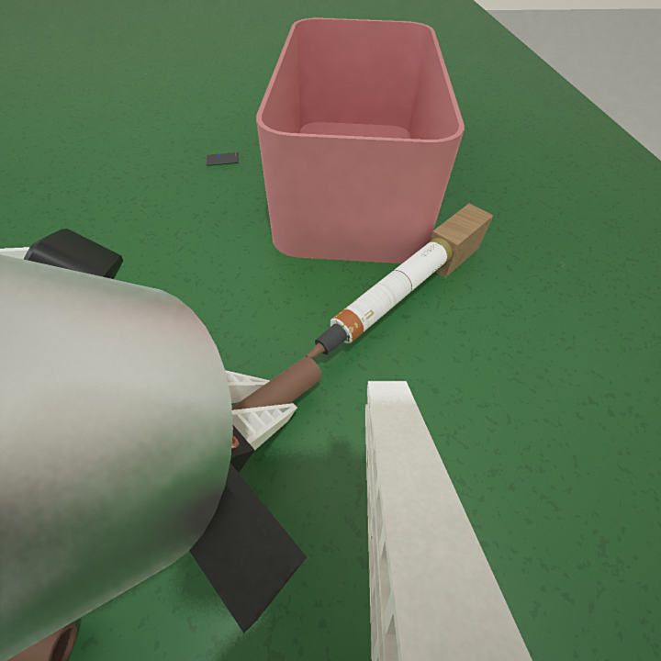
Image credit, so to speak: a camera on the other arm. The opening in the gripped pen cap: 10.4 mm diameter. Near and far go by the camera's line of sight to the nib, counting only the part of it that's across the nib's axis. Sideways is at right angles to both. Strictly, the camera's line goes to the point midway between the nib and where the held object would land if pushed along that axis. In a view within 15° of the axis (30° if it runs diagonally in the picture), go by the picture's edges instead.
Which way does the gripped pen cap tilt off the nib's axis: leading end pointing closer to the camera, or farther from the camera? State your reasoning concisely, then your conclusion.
If it were straight, the gripped pen cap would be seen about 71° from end-on
It's seen about 63° from end-on
Its rear end leans 71 - 63 = 8° closer to the camera, so its leading end points farther from the camera
Answer: Farther

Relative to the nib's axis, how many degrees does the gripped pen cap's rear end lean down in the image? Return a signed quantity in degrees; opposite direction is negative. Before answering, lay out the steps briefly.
Leading end at (312, 368)
20 mm back along its center line: (279, 392)
If it were straight, that would be at (279, 395)
The difference has a component of 2.7 px up in the image
At about 2.26 px/mm, that's 2.7 / 2.26 = 1.2 mm
Its rear end leans asin(1.2 / 20) = 3° that way, so its leading end points down in the image
Answer: -3

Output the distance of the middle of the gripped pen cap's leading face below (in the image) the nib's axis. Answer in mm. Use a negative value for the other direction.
5.0
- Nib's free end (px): (307, 358)
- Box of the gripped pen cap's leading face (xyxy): [302, 356, 322, 380]
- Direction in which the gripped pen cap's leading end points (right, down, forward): [0.70, -0.47, 0.54]
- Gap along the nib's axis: 1.1 mm
